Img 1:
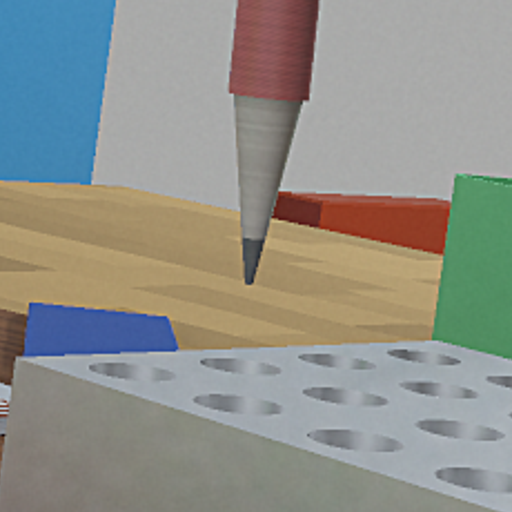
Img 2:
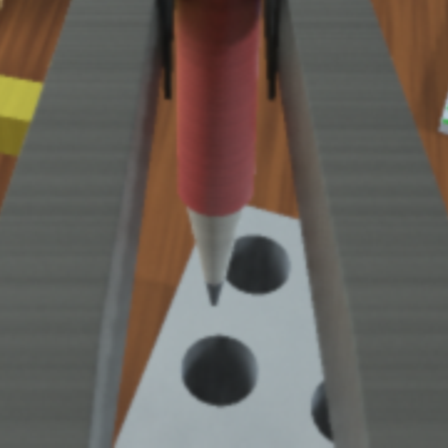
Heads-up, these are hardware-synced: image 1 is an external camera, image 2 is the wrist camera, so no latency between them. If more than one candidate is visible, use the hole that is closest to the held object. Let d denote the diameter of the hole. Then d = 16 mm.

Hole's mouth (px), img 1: (239, 404)
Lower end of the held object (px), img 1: (248, 284)
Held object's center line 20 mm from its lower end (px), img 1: (260, 168)
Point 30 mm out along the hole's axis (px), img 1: (263, 233)
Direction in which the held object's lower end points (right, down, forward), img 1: [-0.12, 0.99, 0.07]
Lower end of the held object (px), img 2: (214, 303)
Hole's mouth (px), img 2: (219, 369)
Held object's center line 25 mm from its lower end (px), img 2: (215, 214)
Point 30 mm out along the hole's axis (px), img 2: (227, 275)
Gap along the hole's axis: 21.2 mm
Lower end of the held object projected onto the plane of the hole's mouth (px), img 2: (209, 368)
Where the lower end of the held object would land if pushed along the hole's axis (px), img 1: (231, 405)
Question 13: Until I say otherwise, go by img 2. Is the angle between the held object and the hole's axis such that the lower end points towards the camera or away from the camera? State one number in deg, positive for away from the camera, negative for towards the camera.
-0.8
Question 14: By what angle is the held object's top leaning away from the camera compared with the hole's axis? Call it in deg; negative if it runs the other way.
0.8
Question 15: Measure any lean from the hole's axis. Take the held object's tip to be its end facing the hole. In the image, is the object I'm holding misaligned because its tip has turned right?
Yes
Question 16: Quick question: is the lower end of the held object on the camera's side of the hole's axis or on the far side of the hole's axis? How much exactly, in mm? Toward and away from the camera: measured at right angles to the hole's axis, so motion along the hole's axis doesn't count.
0.1 mm to the far side
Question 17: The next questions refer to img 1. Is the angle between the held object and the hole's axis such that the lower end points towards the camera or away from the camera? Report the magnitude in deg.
1.6° away
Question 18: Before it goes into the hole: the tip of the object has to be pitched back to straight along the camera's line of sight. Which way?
Toward the lens
